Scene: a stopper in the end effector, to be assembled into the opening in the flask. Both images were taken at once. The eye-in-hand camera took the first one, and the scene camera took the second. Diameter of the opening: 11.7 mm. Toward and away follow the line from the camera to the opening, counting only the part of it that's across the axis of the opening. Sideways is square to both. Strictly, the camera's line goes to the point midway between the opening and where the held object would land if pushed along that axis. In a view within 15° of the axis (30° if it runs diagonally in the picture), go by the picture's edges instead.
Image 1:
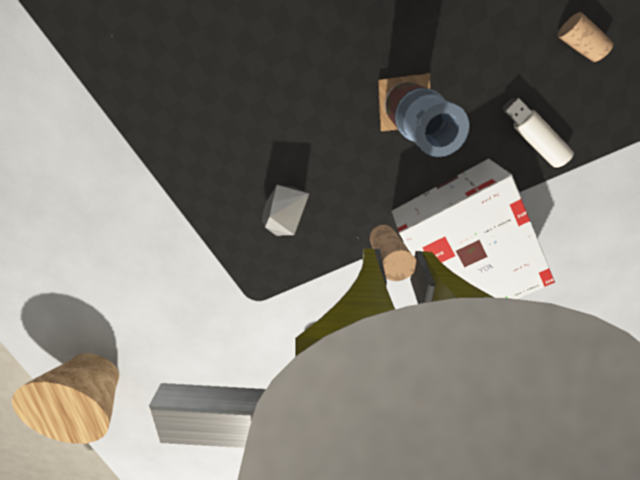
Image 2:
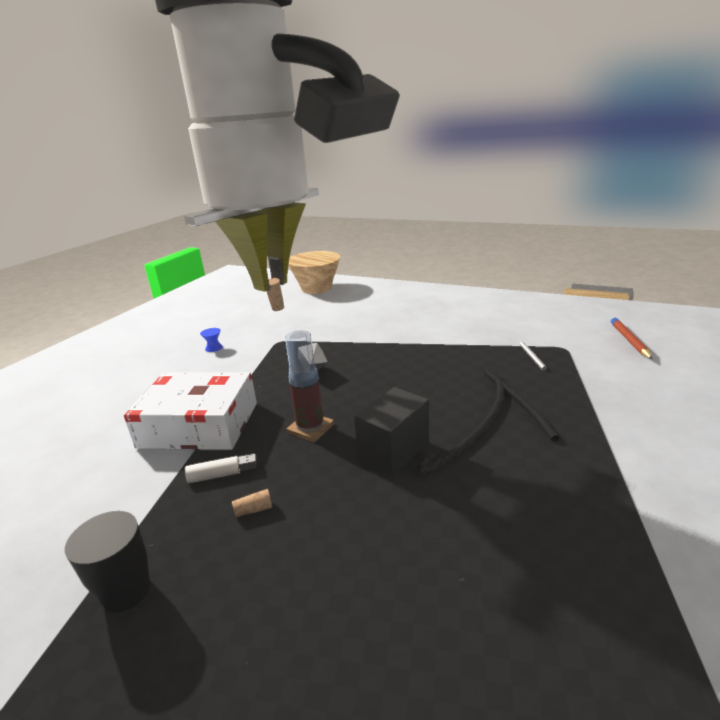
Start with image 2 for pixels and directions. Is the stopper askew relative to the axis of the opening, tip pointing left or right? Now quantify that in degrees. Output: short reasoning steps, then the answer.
Tip at x=278, y=308
20 mm back along its center line: x=272, y=285
If it were straight, that would be at x=274, y=283
The difference has a component of 2.1 px left
At about 1.34 px/mm, that's 2.1 / 1.34 = 1.6 mm
Its rear end leans asin(1.6 / 20) = 5° that way, so its tip points right
=> 5 deg right
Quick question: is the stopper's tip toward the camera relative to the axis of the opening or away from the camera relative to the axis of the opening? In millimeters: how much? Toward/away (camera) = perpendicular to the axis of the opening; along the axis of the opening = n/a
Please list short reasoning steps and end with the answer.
Image 2: tip at x=278, y=308, opening at x=297, y=335
Image 1: tip at x=382, y=236, opening at x=442, y=130
Let g be the gap along the axis, d the offset away from image 2's camera, and s the offset to the right in image 2
s ≈ -11.5 mm
In image 2 it looks 22.9 mm out along the axis: 0.91 g + 0.41 d + 0.01 s = 22.9
In image 1 it looks 42.7 mm across the axis (down is positive): 0.99 d - 0.15 s = 42.7
Solving: g = 6.6 mm, d = 41.4 mm
=> 41.4 mm away
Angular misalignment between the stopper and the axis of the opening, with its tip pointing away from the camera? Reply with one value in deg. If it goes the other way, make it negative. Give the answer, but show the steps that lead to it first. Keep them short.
If it were straight, the stopper would be seen about 69° from end-on
It's seen about 64° from end-on
Its rear end leans 69 - 64 = 5° toward the camera, so its tip points away from the camera
=> 5
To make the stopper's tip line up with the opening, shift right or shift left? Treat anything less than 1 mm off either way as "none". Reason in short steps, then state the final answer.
Tip at x=278, y=308, opening at x=297, y=335
Gap along the axis ≈ 6.5 mm
Pushed straight in, it lands at x=279, y=316
Its miss has a component of 15.5 px left
Scale that way ≈ 1.35 px/mm
Offset = 15.5 / 1.35 = 11.5 mm
=> right
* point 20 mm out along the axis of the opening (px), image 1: x=459, y=143
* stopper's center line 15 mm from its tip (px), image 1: x=392, y=255
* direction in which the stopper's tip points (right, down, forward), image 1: [-0.08, -0.45, 0.89]
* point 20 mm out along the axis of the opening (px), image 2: x=294, y=309
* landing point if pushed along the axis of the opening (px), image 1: x=380, y=229
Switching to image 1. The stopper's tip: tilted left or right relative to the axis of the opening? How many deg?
7 deg left
